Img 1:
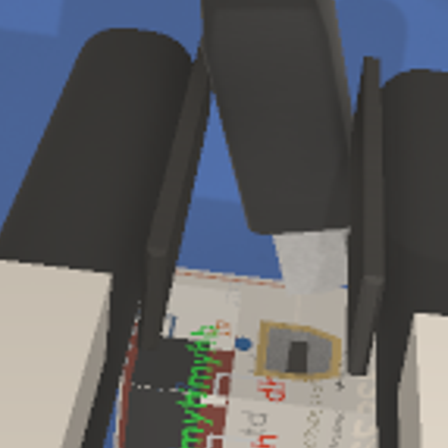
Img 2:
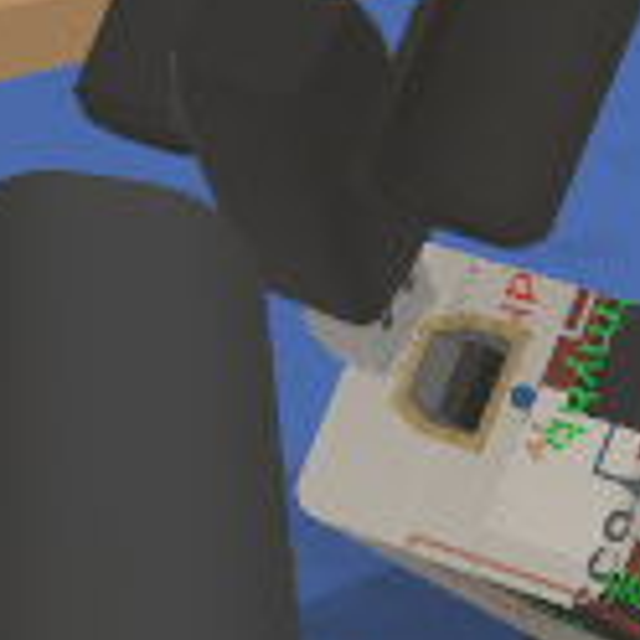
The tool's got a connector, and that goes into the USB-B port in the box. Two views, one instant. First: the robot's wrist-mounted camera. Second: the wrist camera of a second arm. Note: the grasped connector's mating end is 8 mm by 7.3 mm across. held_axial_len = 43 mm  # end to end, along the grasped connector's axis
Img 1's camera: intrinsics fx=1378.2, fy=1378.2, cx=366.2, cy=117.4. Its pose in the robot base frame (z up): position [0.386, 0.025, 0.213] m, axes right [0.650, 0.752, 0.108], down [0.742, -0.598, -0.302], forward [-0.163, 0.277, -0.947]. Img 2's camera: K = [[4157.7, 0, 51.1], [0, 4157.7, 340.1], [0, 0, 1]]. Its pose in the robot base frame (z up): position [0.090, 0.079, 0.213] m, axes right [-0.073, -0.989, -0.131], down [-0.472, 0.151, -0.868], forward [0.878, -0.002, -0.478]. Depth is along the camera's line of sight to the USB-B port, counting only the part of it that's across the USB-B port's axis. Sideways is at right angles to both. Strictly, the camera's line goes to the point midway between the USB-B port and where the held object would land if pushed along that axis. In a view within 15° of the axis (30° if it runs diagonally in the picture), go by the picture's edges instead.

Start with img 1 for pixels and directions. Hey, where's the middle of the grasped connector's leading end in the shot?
(320, 267)
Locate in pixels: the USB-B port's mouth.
(299, 352)
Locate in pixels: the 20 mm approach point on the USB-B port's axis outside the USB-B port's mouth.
(322, 209)
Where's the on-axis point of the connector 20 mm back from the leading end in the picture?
(294, 141)
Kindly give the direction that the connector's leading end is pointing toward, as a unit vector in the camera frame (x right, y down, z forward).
[0.11, 0.73, 0.67]
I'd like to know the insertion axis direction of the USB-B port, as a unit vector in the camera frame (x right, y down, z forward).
[-0.15, 0.88, 0.45]
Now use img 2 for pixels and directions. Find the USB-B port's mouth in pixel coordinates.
(456, 376)
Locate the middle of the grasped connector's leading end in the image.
(369, 321)
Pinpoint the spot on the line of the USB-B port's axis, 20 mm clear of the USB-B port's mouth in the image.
(326, 294)
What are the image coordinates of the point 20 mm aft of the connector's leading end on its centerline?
(322, 191)
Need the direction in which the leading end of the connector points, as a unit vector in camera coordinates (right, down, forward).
[0.24, 0.47, 0.85]
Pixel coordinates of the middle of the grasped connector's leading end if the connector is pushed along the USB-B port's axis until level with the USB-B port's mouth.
(448, 371)
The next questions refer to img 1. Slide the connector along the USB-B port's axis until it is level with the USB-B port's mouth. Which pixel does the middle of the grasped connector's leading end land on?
(306, 354)
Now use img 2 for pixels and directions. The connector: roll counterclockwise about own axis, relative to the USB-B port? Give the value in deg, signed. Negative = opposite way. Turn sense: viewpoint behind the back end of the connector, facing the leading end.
0
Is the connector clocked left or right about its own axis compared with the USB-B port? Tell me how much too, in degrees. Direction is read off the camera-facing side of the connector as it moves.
0°
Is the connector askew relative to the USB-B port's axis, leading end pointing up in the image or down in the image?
down
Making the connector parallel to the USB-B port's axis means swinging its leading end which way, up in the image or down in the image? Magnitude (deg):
18° up
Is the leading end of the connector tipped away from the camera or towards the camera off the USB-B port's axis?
away
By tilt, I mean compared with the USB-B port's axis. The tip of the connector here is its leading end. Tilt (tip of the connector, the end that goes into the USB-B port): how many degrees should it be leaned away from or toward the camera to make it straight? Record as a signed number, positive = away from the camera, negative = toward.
-12°
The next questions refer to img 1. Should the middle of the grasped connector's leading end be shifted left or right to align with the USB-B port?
left
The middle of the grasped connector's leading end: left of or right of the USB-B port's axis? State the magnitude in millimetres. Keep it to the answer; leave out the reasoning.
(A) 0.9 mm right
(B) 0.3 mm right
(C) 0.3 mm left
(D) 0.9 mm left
A
